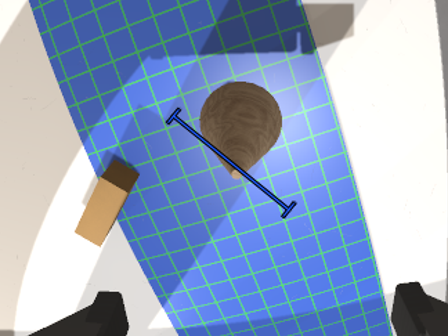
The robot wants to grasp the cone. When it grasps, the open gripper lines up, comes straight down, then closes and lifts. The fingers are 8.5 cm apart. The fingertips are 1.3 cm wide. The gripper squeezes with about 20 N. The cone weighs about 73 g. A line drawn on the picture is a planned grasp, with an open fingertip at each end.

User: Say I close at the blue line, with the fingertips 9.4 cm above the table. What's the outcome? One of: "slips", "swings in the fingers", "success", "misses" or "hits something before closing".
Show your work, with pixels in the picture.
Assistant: Open fingertips: (173, 116) and (288, 209)
Way in: clear.
The fingers overlap it by 1.2 cm from their tips.
Width at the pads: 1.1 cm
Once gripped, the pads press on it about 15° from head-on.
Weight: about 73 g
Center of mass: (239, 133), 0.0 cm horizontally from the middle of where it's gripped
The pads can hold that.
Answer: success
